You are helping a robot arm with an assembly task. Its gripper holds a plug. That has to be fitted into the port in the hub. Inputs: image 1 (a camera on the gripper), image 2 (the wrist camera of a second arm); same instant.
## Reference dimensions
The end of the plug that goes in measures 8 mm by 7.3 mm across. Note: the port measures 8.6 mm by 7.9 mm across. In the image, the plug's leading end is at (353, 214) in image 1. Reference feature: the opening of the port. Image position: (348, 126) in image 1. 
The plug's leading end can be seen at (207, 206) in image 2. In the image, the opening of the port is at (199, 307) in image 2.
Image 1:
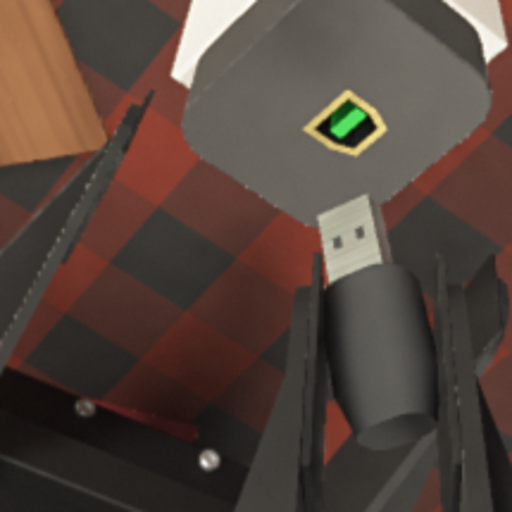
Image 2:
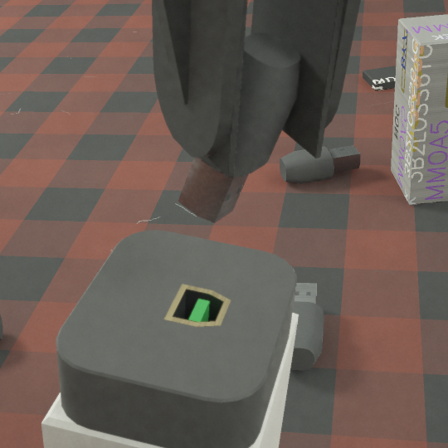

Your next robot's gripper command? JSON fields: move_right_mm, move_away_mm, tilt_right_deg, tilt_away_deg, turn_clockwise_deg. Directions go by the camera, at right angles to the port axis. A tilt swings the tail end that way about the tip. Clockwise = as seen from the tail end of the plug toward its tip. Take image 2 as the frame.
{"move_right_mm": -0.4, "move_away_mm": -1.7, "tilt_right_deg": -15, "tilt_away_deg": 6, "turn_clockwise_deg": -20}
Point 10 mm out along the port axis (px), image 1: (347, 167)
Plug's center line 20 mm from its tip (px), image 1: (379, 343)
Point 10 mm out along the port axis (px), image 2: (201, 264)
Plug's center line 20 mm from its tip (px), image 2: (245, 112)
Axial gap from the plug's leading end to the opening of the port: 21.6 mm
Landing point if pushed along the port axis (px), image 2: (201, 301)
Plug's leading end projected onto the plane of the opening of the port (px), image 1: (355, 120)
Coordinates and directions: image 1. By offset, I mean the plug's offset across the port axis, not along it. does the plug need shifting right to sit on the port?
no
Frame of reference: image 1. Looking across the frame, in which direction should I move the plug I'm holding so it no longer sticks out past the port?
To the left.
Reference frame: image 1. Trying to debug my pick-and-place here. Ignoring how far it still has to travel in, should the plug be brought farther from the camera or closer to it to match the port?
Farther
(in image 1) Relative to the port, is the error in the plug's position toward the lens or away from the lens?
Toward the lens
